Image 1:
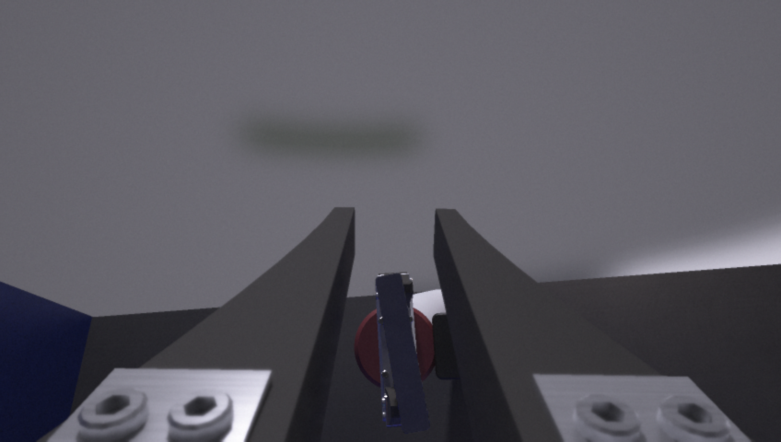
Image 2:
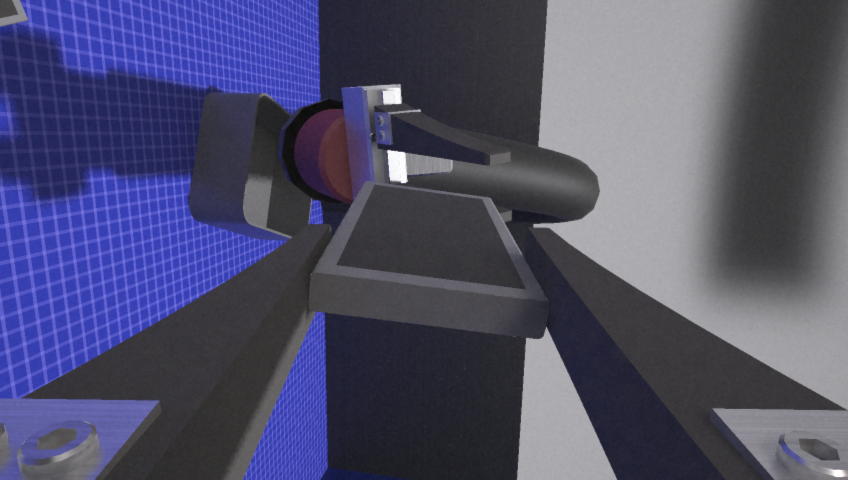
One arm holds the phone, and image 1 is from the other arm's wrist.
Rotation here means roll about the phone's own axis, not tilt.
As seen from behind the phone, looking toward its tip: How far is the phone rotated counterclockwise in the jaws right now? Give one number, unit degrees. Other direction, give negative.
-6.9
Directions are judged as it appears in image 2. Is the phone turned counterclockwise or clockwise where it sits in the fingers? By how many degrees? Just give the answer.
clockwise, 6.9°
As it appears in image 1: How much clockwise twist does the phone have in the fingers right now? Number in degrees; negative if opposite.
-6.9
